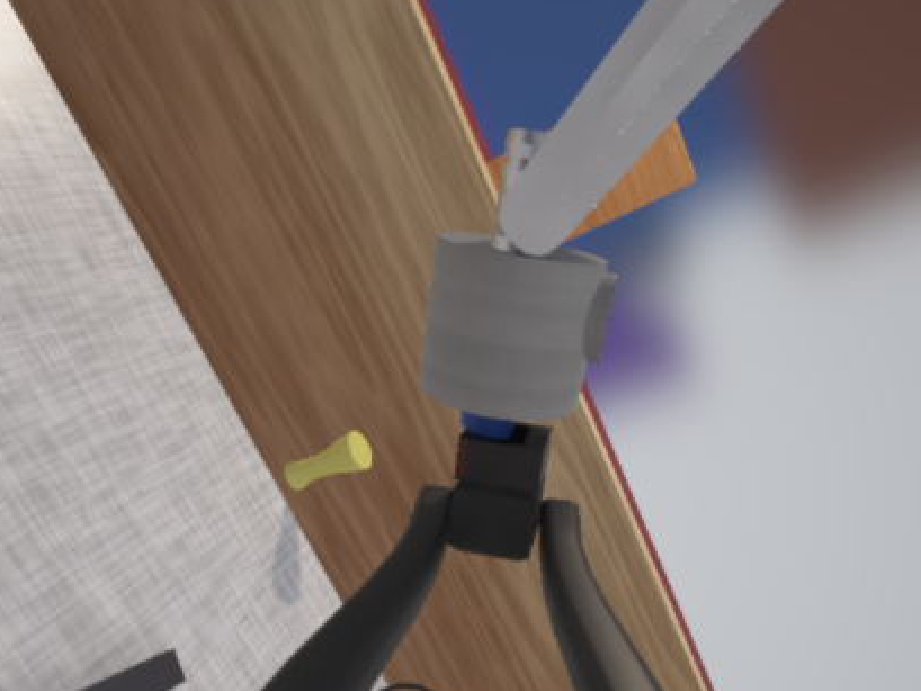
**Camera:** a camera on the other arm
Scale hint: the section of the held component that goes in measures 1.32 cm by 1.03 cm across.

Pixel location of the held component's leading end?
(492, 427)
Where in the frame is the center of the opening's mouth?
(507, 432)
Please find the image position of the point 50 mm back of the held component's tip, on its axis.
(538, 149)
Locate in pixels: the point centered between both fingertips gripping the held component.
(525, 237)
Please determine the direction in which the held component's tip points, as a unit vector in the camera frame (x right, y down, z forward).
[-0.15, 0.91, 0.38]
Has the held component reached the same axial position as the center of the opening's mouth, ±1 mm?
Yes
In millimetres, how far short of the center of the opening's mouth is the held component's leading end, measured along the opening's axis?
0.3 mm
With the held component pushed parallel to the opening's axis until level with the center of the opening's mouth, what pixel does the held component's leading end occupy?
(492, 429)
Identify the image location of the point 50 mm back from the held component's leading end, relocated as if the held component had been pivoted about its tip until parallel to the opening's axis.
(524, 147)
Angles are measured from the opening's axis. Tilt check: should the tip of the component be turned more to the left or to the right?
right
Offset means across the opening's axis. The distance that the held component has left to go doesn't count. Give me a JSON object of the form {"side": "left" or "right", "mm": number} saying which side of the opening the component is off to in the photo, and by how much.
{"side": "left", "mm": 2.9}
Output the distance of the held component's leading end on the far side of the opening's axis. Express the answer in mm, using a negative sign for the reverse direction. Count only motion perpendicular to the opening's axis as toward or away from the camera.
0.9
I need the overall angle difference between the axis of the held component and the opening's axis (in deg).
3°
